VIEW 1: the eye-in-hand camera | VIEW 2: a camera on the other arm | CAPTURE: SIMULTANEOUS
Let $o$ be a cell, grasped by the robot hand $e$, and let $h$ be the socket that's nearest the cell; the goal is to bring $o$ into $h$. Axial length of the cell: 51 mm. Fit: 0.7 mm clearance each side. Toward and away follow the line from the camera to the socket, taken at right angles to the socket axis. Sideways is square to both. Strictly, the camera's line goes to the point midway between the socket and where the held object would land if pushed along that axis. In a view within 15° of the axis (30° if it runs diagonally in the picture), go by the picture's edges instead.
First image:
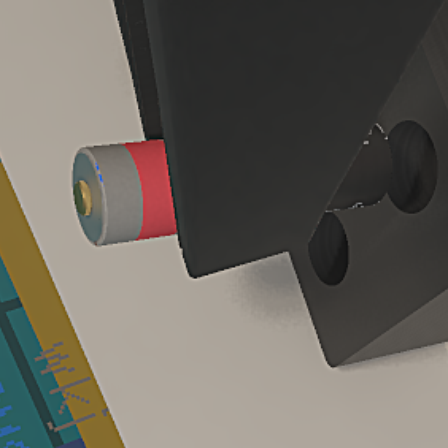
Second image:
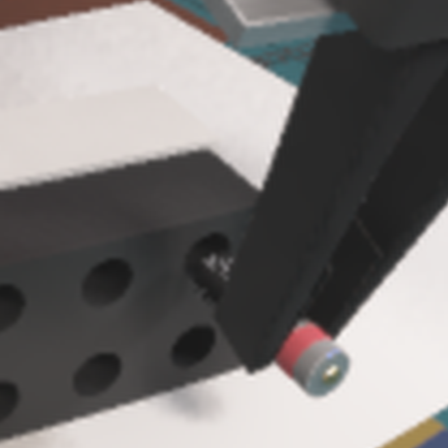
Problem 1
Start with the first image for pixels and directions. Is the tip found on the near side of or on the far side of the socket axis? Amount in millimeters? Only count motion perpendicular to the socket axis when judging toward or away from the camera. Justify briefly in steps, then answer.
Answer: The first image: tip at [368, 162], socket at [408, 167]
The second image: tip at [215, 273], socket at [207, 257]
Let g be the gap along the axis, d the offset away from the first image's camera, and s the offset downward in the first image
s ≈ -1.7 mm
In the first image it looks 6.6 mm out along the axis: 0.8 g + 0.6 d = 6.6
In the second image it looks 1.9 mm across the axis (down is positive): 0.93 d - 0.36 s = 1.9
Solving: g = 7.2 mm, d = 1.4 mm
Answer: 1.4 mm to the far side
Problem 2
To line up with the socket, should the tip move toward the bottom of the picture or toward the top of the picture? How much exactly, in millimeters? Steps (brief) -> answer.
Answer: Tip at [368, 162], socket at [408, 167]
Gap along the axis ≈ 7.2 mm
Pushed straight in, it lands at [402, 158]
Its miss has a component of 10.0 px toward the top of the picture
Scale that way ≈ 5.95 px/mm
Offset = 10.0 / 5.95 = 1.7 mm
Answer: 1.7 mm down
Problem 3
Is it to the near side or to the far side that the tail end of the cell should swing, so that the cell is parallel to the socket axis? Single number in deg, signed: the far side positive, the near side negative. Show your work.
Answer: If it were straight, the cell would be seen about 56° from end-on
It's seen about 54° from end-on
Its tail end leans 56 - 54 = 2° to the near side, so its tip points to the far side
Answer: +2
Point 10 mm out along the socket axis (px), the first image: [359, 174]
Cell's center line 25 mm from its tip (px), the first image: [238, 178]
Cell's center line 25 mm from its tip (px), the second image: [269, 322]
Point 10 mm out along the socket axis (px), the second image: [227, 276]
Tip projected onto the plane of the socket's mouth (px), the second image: [200, 260]
